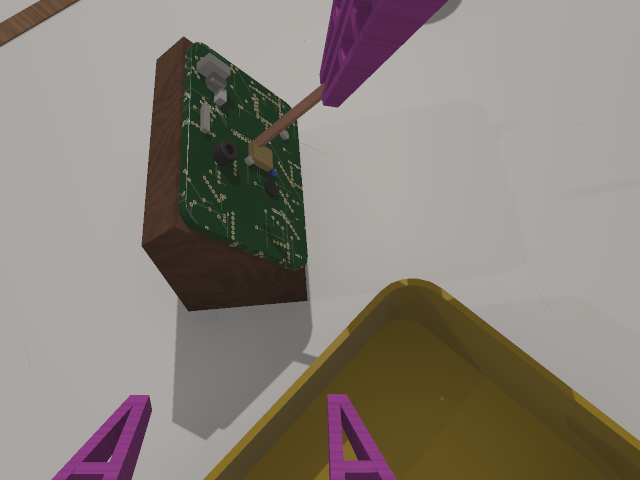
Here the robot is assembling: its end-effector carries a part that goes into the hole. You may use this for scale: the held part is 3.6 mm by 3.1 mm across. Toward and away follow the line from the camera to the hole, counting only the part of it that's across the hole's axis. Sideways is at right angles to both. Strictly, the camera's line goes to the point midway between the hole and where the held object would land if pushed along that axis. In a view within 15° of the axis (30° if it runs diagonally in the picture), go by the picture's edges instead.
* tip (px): (258, 143)
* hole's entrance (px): (230, 149)
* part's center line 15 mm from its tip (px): (291, 116)
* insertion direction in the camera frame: [-0.77, 0.35, 0.54]
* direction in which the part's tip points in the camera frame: [-0.74, 0.47, 0.47]
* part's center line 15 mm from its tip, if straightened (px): (292, 121)
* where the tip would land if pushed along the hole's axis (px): (234, 158)
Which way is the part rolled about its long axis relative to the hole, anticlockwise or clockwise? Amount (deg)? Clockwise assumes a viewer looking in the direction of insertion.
Hard to tell from this view: somewhere between 10° clockwise and 28° anticlockwise. I'd look again from closer, or from another side.
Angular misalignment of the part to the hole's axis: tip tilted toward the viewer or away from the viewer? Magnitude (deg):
6° toward
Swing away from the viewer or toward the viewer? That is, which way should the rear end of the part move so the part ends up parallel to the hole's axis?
toward
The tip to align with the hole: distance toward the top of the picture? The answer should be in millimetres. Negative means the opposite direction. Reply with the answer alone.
3.1
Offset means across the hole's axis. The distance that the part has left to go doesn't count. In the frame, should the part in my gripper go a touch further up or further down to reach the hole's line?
up
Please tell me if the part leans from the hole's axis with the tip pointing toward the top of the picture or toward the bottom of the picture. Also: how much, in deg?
6° down
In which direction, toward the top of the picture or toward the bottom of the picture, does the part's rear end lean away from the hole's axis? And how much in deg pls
6° up
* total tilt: 8°
